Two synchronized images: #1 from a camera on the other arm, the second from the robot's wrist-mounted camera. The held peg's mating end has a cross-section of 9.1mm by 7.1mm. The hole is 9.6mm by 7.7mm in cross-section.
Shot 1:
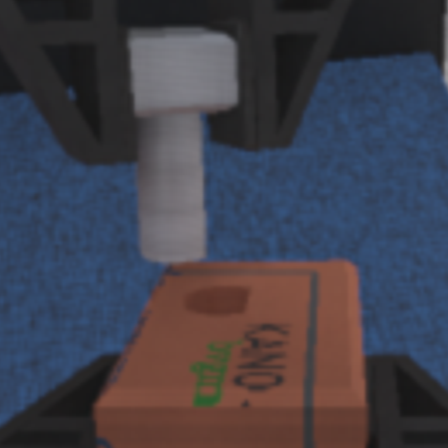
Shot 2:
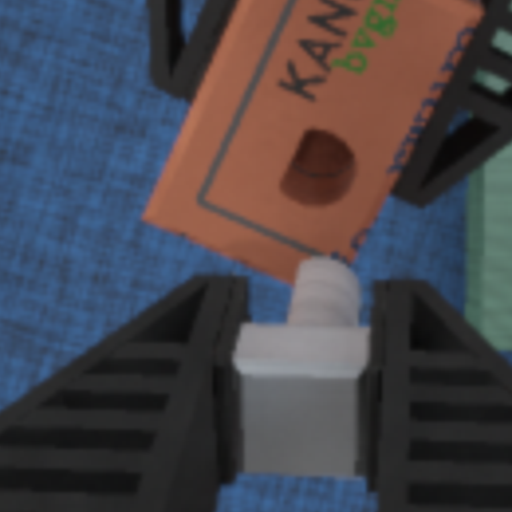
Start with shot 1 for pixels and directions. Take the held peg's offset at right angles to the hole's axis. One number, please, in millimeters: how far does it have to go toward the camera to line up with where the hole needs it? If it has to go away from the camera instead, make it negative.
+14.0 mm
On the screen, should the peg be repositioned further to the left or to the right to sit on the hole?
It should be repositioned further to the right.
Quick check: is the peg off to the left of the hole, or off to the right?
It's off to the left.
